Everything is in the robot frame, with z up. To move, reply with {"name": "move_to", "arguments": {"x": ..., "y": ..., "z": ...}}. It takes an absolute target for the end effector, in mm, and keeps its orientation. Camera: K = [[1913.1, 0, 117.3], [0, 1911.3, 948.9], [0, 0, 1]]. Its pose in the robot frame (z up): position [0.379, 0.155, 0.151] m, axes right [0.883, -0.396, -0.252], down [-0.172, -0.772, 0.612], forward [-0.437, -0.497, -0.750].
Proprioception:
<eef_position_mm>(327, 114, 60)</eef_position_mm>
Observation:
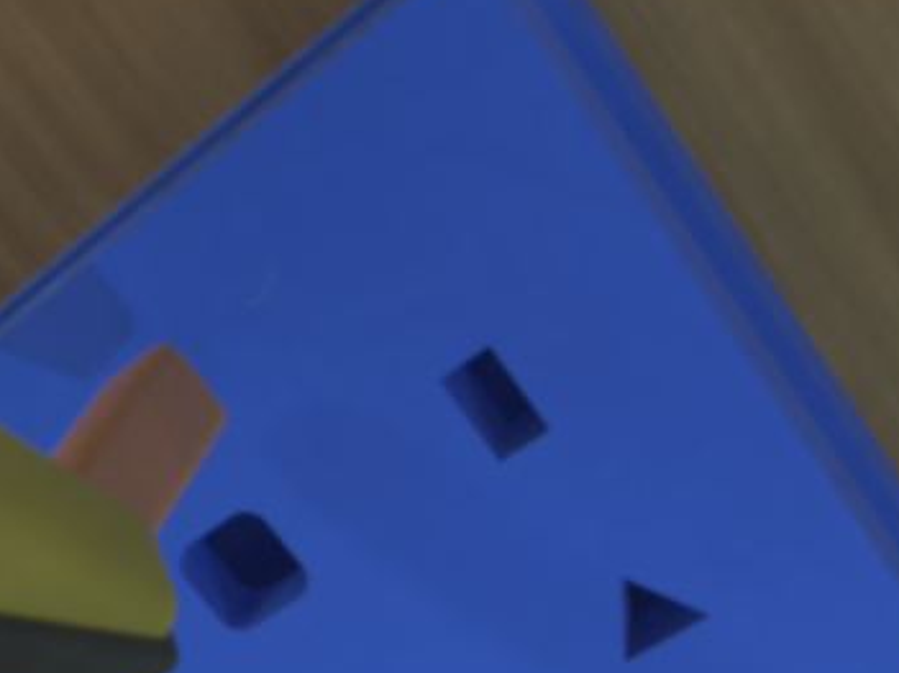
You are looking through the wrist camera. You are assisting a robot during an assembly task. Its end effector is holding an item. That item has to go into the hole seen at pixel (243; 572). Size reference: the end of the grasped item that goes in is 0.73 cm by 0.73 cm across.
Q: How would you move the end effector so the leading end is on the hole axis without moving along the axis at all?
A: {"name": "move_to", "arguments": {"x": 325, "y": 98, "z": 60}}
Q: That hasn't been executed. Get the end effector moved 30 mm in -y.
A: {"name": "move_to", "arguments": {"x": 327, "y": 84, "z": 60}}
